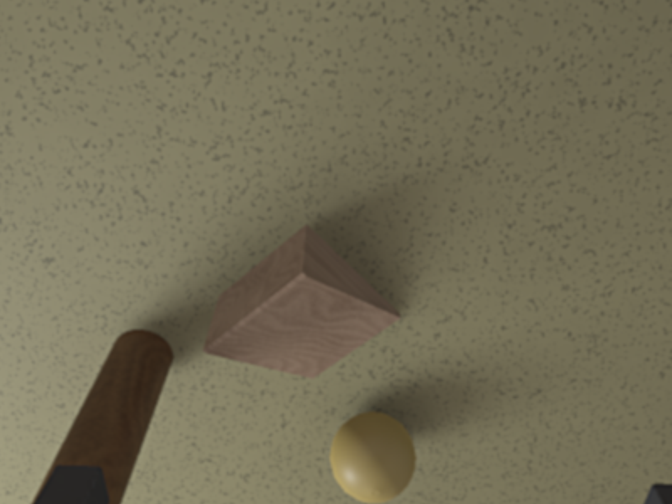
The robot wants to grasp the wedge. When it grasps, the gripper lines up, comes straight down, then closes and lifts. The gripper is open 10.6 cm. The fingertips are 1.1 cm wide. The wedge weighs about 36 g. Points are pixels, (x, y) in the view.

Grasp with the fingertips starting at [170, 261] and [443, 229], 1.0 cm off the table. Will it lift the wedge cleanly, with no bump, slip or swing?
No.
